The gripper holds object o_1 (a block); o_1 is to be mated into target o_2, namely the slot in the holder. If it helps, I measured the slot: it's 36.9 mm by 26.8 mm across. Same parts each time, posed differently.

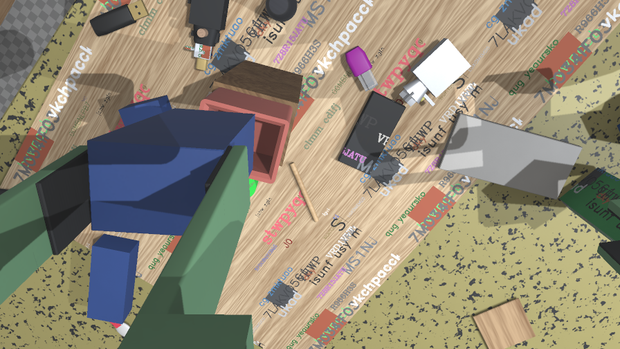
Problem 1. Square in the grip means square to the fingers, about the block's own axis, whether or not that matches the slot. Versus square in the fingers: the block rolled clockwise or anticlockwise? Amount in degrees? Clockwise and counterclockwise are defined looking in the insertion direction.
Clockwise, 4°
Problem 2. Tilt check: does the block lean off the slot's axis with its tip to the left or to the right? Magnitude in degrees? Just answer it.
Left, 2°
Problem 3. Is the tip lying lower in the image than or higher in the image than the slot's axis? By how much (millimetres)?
Higher, 10 mm
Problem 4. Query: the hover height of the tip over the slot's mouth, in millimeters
31 mm

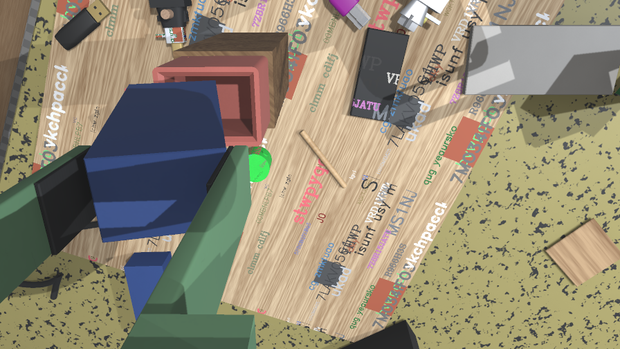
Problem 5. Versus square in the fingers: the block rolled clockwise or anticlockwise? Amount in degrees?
0°
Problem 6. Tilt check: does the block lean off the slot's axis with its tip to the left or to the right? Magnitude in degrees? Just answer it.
Left, 14°
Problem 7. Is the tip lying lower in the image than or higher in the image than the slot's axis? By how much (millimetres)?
0 mm
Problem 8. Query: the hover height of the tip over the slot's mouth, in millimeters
6 mm

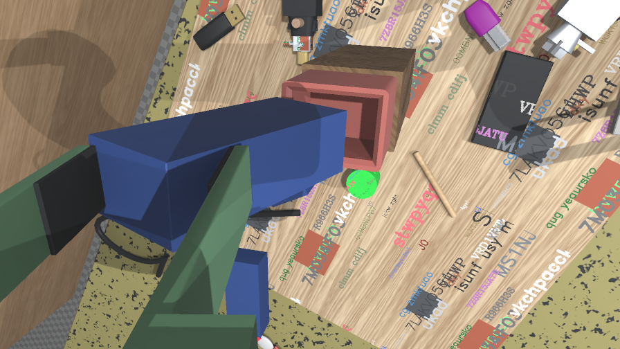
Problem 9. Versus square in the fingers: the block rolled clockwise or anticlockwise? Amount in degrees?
Clockwise, 3°
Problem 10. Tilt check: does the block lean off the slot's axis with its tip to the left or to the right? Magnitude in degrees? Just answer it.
Right, 21°
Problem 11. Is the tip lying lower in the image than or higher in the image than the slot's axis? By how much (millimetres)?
0 mm
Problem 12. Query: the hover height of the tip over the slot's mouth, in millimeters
12 mm

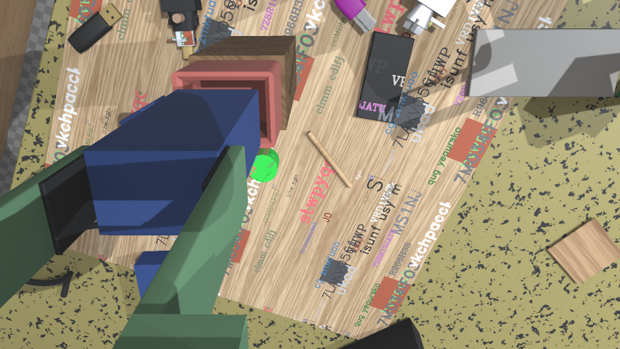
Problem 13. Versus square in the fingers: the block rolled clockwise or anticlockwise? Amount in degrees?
0°
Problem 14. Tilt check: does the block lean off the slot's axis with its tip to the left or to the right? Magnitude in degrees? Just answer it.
0°
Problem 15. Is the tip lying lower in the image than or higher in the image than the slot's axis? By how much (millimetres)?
0 mm
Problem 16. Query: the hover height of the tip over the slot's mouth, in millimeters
11 mm

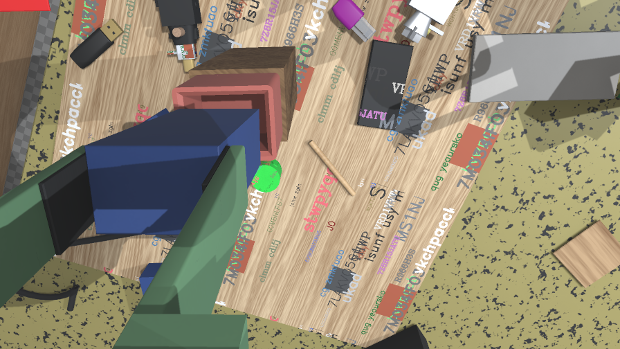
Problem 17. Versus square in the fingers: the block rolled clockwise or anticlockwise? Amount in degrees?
0°
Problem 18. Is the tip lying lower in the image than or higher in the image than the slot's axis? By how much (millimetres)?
Lower, 2 mm
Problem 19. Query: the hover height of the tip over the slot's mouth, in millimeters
11 mm

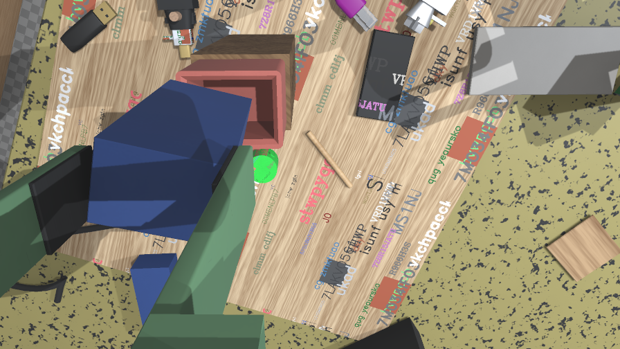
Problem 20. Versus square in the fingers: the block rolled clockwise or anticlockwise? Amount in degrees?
Clockwise, 15°
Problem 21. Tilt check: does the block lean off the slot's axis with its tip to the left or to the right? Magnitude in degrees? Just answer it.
Left, 3°
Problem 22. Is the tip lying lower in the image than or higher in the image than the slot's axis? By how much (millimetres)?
Lower, 1 mm
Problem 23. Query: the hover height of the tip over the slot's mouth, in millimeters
6 mm

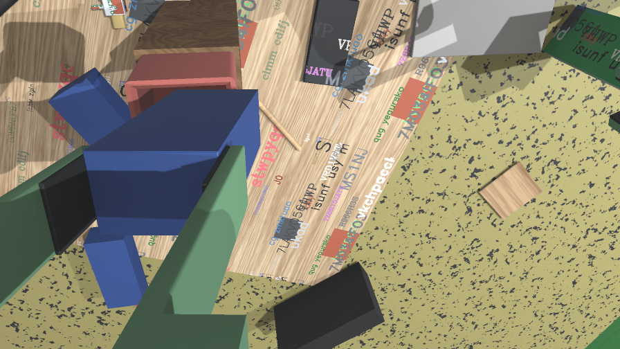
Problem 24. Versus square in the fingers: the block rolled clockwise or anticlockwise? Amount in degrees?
0°
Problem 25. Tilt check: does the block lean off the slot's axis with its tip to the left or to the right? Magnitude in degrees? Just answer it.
Right, 11°
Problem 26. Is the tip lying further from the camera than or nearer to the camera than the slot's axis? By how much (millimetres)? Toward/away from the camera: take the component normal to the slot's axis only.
Nearer, 5 mm
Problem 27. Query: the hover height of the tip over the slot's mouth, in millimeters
5 mm

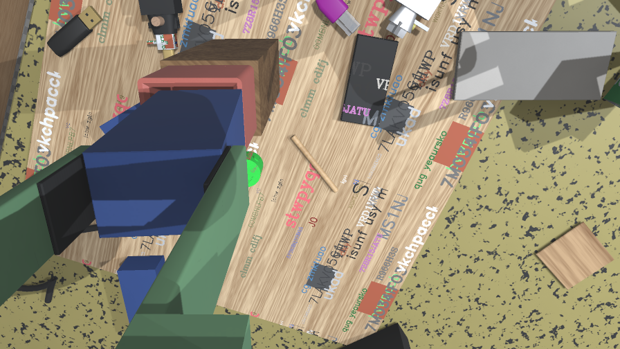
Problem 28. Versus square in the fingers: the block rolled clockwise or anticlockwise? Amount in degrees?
0°
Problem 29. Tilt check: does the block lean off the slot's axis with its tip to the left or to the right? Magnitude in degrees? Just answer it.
Left, 5°
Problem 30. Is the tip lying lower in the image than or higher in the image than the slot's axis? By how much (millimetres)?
Higher, 2 mm
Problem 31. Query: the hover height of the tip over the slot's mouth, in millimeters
6 mm
